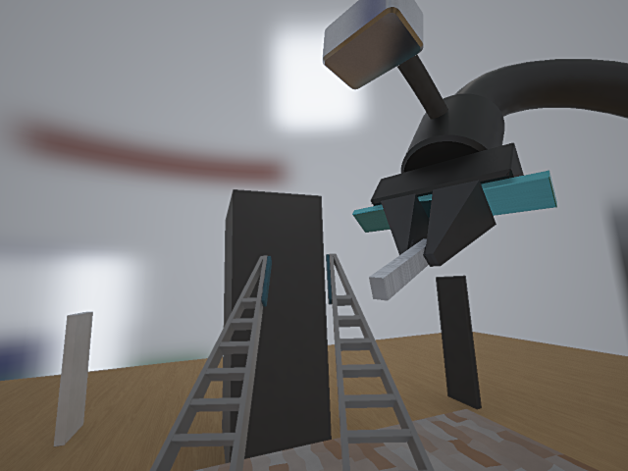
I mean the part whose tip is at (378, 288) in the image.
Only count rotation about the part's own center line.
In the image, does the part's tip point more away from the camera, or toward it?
toward
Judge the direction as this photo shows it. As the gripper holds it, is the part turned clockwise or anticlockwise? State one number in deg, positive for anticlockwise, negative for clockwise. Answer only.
-4
